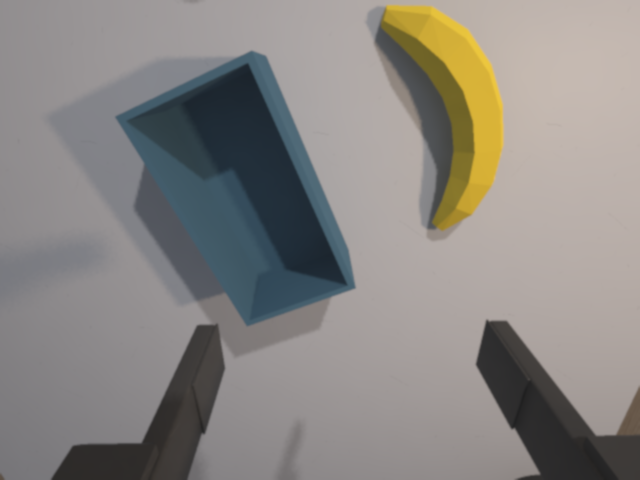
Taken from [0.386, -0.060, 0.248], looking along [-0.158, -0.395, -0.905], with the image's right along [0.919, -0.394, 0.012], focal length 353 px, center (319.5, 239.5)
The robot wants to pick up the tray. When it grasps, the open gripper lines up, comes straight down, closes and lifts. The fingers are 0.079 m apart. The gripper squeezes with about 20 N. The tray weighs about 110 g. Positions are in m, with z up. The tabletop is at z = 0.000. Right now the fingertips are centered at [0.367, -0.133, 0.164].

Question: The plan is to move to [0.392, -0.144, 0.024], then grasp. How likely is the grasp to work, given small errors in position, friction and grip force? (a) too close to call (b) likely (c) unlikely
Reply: a

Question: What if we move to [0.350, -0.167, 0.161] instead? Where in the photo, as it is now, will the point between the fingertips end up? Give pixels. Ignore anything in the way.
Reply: [341, 418]

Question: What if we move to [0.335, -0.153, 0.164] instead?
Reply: [285, 415]

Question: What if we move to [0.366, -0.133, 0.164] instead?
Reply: [348, 345]

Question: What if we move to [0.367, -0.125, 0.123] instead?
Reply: [334, 259]
